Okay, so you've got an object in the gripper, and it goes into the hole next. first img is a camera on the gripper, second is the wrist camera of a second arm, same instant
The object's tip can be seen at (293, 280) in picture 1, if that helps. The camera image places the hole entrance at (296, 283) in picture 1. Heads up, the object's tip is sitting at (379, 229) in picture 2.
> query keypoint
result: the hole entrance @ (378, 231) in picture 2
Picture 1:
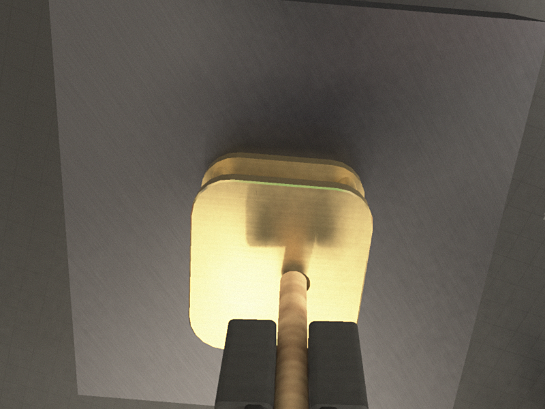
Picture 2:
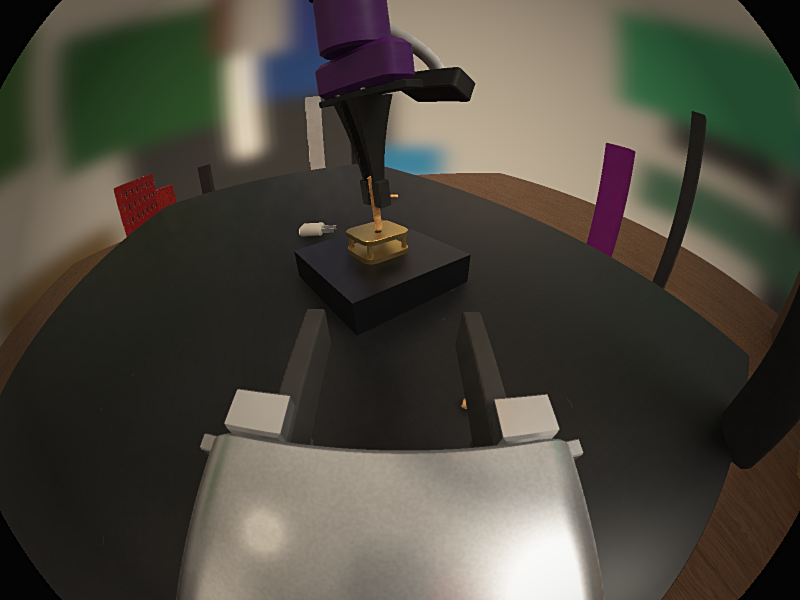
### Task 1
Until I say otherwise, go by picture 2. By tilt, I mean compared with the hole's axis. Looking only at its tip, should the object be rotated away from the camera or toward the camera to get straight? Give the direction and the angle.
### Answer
Toward the camera, 3.4°
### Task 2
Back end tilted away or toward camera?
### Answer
toward
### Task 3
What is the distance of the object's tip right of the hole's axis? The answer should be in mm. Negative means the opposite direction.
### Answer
1
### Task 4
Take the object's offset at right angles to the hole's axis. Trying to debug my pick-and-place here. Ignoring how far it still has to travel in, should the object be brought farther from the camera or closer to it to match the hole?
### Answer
Closer
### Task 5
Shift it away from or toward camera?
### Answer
Toward
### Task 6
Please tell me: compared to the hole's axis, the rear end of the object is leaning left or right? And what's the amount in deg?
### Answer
left, 5.3°
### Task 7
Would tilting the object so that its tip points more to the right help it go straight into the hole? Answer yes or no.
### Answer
no
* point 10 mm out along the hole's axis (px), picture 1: (297, 305)
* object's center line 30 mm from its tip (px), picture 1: (291, 369)
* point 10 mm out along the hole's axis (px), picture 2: (377, 221)
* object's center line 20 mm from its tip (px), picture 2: (376, 208)
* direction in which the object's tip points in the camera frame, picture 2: [0.10, 0.78, 0.61]
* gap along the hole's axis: 2 mm
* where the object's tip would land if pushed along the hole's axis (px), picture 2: (379, 230)
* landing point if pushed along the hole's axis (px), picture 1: (293, 276)
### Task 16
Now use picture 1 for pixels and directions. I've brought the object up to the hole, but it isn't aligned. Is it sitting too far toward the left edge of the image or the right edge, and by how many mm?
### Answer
The left edge, 1 mm
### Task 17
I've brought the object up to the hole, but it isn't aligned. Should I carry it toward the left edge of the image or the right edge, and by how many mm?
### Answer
The right edge, 1 mm
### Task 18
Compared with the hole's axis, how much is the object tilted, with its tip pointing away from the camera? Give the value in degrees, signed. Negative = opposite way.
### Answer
-6.2
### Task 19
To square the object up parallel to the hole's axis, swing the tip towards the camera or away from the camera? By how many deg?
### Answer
away, 6.2°
